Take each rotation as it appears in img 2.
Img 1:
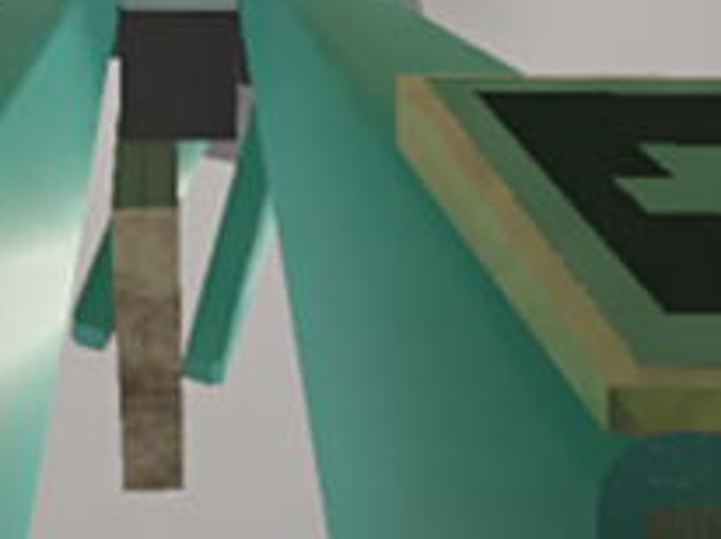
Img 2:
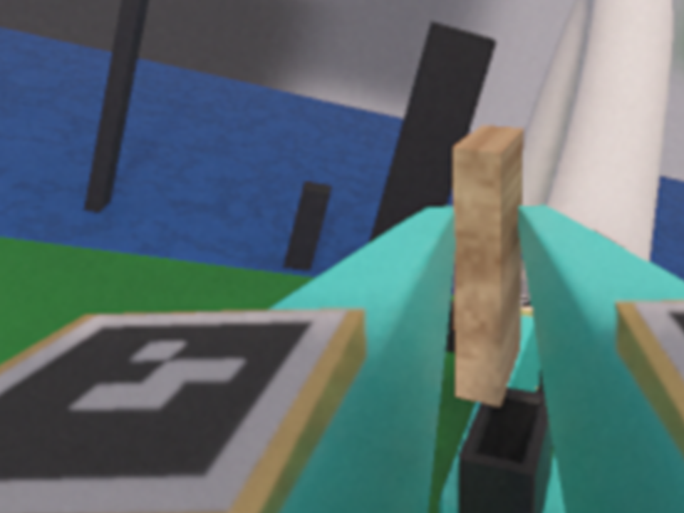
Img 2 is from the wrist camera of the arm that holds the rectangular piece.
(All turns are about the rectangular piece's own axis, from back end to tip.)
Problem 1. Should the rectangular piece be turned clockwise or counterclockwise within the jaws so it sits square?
counterclockwise
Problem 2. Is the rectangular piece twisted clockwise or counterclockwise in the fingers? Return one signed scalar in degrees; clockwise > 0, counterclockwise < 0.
17
